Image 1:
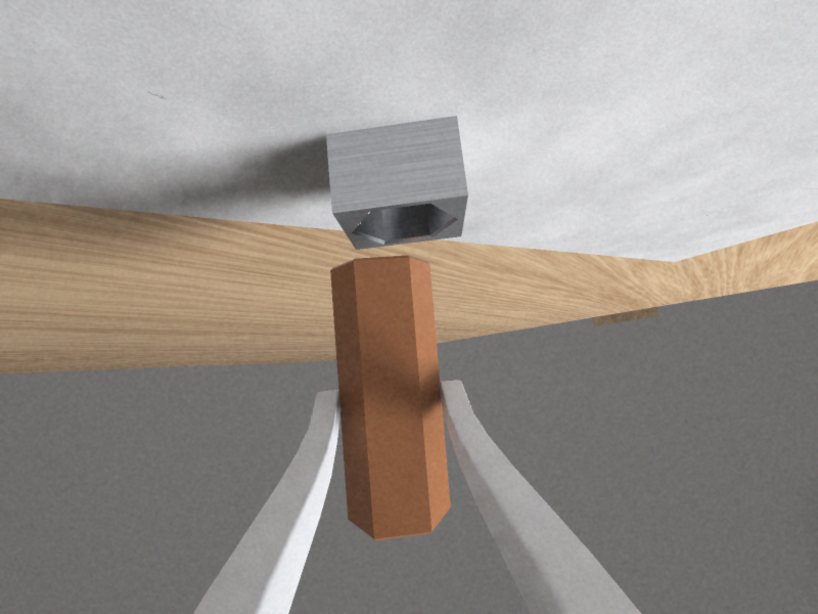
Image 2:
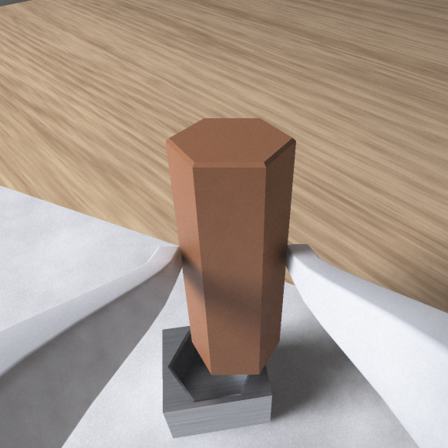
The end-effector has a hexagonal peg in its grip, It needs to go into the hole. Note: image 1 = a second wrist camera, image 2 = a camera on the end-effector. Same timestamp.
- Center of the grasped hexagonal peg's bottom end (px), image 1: [380, 264]
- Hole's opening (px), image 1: [404, 226]
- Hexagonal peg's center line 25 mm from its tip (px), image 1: [386, 341]
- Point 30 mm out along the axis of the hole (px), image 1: [414, 315]
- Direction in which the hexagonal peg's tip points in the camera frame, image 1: [-0.08, -0.99, 0.06]
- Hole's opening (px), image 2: [213, 360]
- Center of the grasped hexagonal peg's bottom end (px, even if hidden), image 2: [235, 343]
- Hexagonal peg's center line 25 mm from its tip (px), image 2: [234, 295]
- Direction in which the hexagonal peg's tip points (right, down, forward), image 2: [0.00, 0.78, 0.62]
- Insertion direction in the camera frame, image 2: [0.02, 0.70, 0.71]
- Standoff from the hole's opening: 12.3 mm
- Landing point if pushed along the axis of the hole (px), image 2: [236, 359]
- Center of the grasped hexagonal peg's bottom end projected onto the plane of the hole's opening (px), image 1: [376, 228]
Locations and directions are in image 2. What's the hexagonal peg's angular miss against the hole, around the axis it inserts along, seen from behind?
8 degrees clockwise
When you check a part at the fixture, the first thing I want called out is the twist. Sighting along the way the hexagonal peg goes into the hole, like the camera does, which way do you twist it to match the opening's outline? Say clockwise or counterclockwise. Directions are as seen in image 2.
counterclockwise
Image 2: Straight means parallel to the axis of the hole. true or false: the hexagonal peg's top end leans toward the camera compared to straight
false
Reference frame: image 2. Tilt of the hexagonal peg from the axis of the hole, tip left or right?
Left
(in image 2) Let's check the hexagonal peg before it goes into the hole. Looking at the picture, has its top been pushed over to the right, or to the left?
Right
